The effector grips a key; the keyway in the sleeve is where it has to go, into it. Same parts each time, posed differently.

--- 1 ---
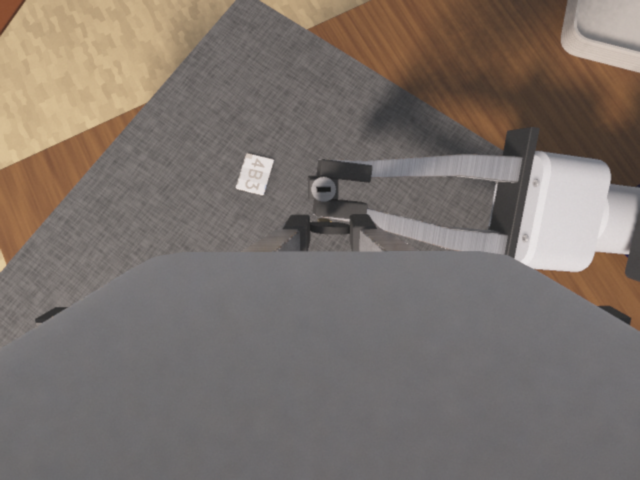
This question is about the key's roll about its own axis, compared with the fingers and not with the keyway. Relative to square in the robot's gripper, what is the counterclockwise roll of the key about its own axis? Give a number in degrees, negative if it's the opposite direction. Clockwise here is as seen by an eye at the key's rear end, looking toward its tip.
-4
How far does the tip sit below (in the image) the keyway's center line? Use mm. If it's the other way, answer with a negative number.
17.2
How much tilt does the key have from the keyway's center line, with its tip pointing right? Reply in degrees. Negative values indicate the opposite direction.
-6
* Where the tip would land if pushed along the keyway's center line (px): [323, 219]

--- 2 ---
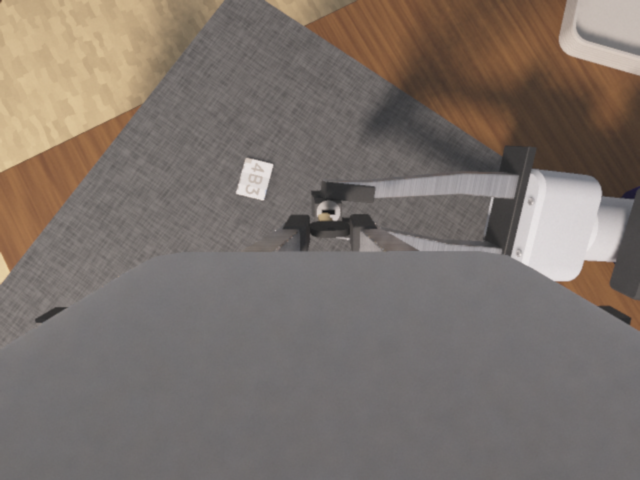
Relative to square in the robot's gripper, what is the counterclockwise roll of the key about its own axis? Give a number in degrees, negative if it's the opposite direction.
0
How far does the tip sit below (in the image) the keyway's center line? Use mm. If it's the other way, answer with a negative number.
0.7
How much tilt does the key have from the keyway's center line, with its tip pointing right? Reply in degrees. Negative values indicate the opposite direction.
-3
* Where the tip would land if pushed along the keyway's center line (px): [323, 213]

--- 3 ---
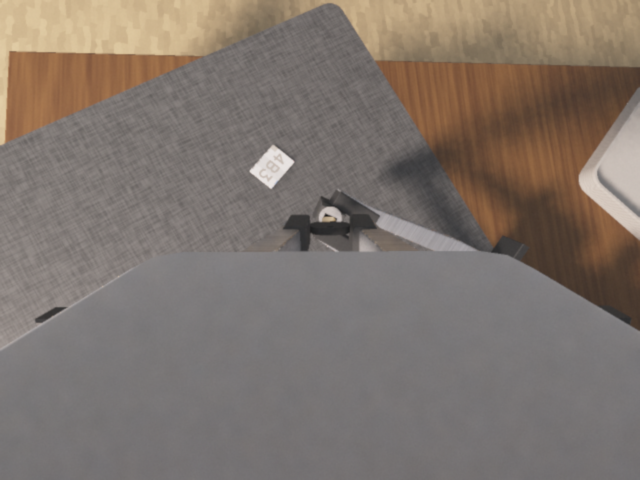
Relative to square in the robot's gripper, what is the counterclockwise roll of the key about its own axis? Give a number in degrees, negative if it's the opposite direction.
0
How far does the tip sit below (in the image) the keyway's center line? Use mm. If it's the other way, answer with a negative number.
-1.3
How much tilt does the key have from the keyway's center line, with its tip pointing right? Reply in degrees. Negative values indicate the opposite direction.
0
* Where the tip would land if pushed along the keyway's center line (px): [328, 215]
